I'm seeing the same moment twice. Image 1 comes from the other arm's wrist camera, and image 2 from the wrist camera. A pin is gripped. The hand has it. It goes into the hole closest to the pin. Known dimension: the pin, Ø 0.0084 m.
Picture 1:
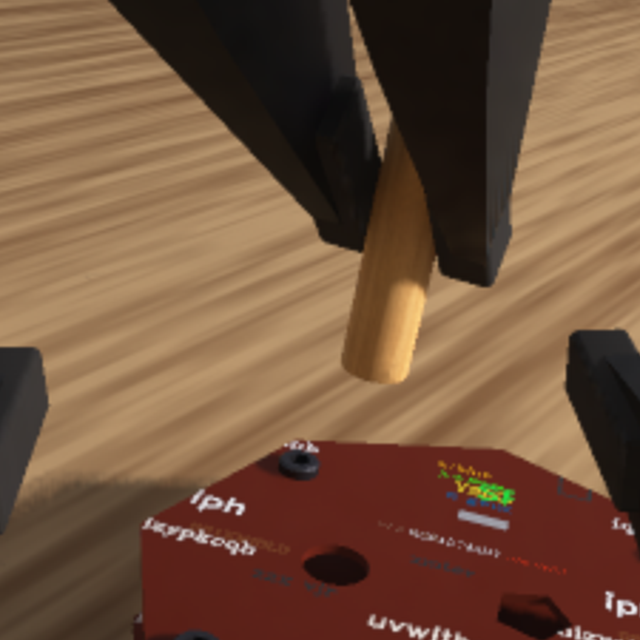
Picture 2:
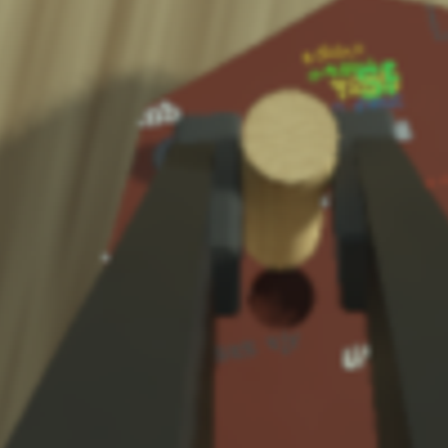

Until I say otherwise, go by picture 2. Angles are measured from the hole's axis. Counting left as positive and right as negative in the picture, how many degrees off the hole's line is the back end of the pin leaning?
-3°
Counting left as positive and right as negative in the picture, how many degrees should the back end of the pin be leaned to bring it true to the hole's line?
3°
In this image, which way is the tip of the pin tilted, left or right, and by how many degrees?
Left, 3 degrees
